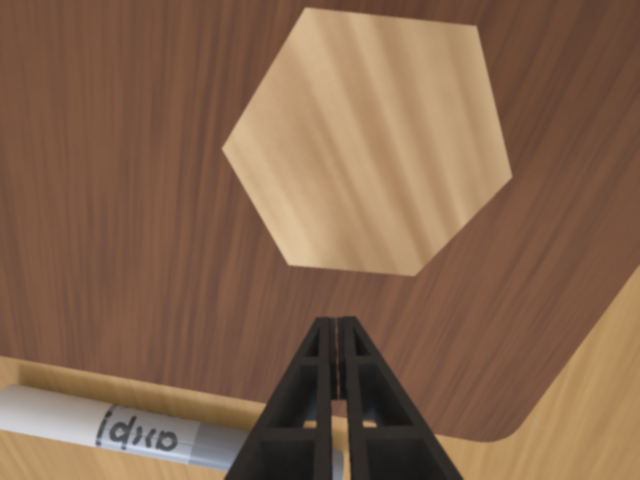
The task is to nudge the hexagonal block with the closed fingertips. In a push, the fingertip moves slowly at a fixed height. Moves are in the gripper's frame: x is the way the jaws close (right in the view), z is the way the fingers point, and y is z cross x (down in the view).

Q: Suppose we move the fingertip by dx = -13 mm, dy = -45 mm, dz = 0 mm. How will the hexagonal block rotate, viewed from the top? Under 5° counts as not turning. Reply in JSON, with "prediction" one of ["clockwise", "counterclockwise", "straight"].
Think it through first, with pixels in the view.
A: The push goes from (336, 335) to (273, 187).
In the view, it goes mostly up.
The center of mass is at (361, 142). Projected to the push's height, it's at (364, 150).
The push's line passes left of the center of mass.
Pushing up, left of the center of mass, turns it clockwise.
Answer: {"prediction": "clockwise"}

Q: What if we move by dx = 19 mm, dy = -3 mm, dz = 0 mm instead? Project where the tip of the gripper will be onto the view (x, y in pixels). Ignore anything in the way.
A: (404, 326)
